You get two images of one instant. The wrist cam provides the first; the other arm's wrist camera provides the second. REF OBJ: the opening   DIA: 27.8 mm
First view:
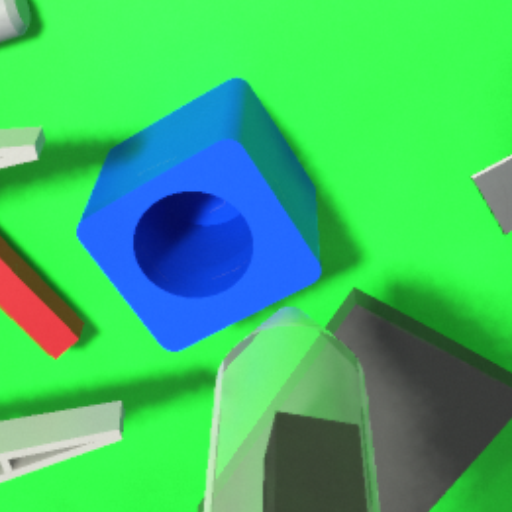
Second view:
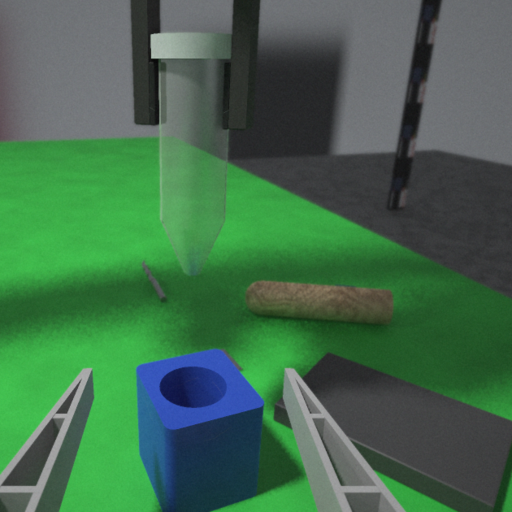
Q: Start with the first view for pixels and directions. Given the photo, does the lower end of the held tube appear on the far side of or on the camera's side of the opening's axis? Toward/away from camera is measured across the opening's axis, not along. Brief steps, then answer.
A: The first view: tip at [290, 320], opening at [192, 246]
The second view: tip at [192, 272], opening at [193, 385]
Let g be the gap along the axis, d the offset away from the first view's camera, and s the offset to the right in the first view
s ≈ 21.5 mm
In the first view it looks 11.1 mm out along the axis: 0.45 g + 0.89 d - 0.09 s = 11.1
In the second view it looks 46.4 mm out along the axis: 0.81 g - 0.14 d + 0.58 s = 46.4
Solving: g = 40.9 mm, d = -6.0 mm
=> camera's side
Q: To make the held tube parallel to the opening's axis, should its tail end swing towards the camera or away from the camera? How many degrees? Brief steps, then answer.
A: If it were straight, the held tube would be seen about 31° from end-on
It's seen about 31° from end-on
Its tail end leans 31 - 31 = 0°
=> 0°
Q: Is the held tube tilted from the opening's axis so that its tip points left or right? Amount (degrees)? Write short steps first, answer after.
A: Tip at [290, 320]
30 mm back along its center line: [290, 412]
If it were straight, that would be at [290, 412]
The difference has a component of 0.0 px right
At about 5.96 px/mm, that's 0.0 / 5.96 = 0.0 mm
Its tail end leans asin(0.0 / 30) = 0° that way
=> 0°
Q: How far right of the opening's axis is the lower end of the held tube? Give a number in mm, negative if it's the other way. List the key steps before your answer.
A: Tip at [290, 320], opening at [192, 246]
Gap along the axis ≈ 41.1 mm
Pushed straight in, it lands at [289, 229]
Its miss has a component of 94.5 px right
Scale that way ≈ 4.39 px/mm
Offset = 94.5 / 4.39 = 21.5 mm
=> 21.5
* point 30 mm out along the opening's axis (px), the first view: [181, 311]
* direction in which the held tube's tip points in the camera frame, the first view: [0.00, -0.63, 0.77]
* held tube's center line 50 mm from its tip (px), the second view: [193, 152]
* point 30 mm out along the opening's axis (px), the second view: [194, 321]
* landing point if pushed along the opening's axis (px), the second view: [191, 355]
